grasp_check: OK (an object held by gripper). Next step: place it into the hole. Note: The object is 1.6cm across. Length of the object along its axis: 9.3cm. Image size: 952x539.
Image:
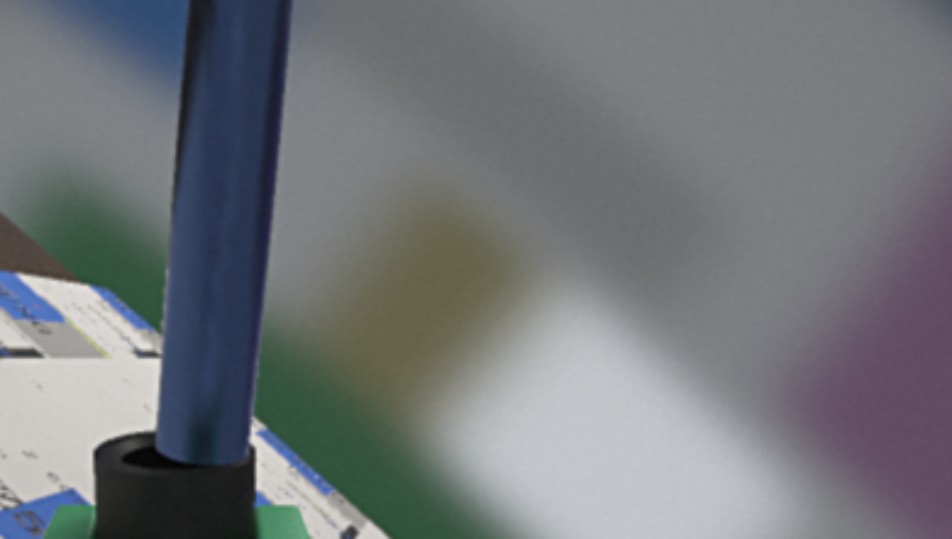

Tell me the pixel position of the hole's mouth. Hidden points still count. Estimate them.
(174, 450)

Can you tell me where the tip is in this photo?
(202, 446)

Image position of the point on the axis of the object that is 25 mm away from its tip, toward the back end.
(214, 301)

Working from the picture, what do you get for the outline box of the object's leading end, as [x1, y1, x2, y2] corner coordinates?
[154, 429, 249, 464]

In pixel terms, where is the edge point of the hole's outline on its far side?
(175, 435)

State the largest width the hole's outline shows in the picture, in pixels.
108

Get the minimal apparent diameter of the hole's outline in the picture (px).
31

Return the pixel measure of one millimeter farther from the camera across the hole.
1.6

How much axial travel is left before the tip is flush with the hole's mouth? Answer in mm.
3 mm

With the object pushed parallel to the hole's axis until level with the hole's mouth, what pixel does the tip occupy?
(202, 465)

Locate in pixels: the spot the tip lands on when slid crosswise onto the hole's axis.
(174, 432)

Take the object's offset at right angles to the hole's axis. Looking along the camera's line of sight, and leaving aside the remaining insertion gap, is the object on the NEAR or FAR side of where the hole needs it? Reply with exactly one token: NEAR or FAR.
NEAR

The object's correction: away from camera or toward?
Away from the camera.

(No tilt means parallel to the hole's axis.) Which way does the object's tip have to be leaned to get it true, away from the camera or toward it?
Toward

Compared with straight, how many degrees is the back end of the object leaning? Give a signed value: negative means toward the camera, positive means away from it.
-5°

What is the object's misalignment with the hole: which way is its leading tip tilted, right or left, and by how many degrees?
Left, 5 degrees
